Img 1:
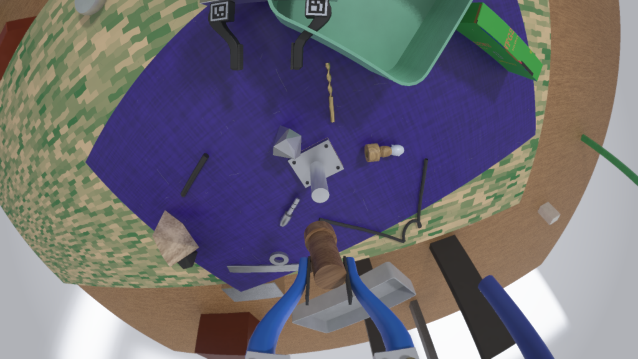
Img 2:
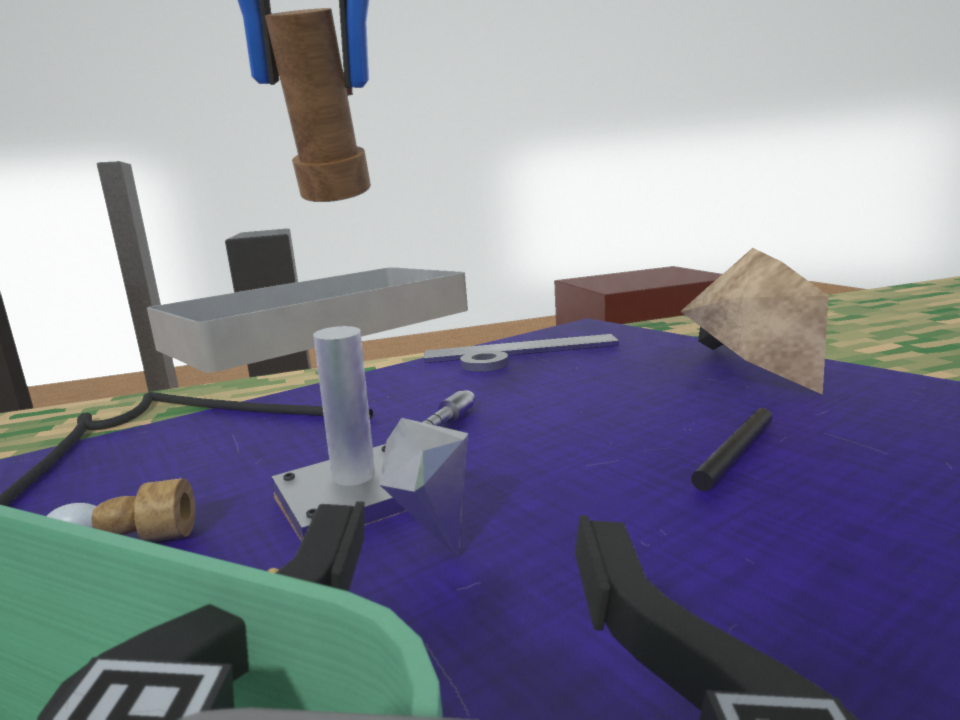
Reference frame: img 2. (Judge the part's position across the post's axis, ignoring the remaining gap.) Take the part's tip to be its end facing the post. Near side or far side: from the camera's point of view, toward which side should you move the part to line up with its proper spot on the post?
Near side

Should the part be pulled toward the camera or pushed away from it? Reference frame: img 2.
pulled

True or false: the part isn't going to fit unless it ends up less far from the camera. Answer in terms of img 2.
True

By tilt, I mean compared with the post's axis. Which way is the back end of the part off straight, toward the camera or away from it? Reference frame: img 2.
Toward the camera, by 13°.

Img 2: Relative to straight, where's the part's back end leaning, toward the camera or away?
It's leaning toward the camera.

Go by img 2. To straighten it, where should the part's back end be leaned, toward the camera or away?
It should be leaned away from the camera.

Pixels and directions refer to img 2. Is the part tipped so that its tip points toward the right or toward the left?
Its tip points toward the right.

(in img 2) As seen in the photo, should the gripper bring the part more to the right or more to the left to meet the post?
It should bring it more to the left.

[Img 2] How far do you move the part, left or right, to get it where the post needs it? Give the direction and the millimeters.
5.2 mm left
